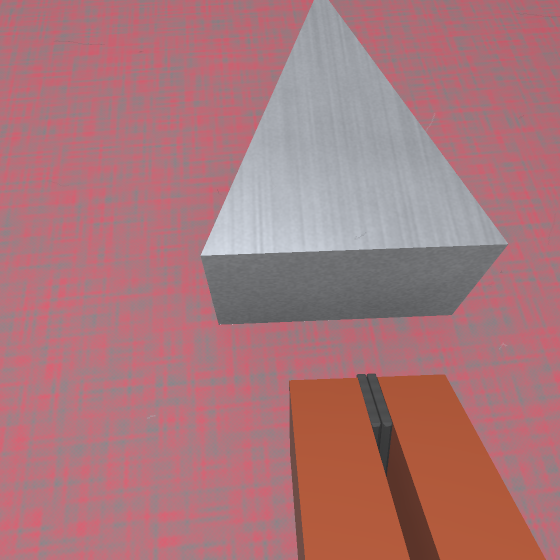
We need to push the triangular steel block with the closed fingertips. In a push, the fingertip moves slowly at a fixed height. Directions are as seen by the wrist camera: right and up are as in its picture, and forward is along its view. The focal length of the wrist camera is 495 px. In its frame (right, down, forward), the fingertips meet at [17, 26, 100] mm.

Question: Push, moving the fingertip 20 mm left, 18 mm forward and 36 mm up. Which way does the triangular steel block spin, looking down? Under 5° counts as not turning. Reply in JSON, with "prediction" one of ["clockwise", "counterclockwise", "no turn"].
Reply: {"prediction": "clockwise"}

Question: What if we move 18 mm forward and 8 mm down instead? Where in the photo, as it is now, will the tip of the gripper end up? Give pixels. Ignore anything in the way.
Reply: [350, 424]
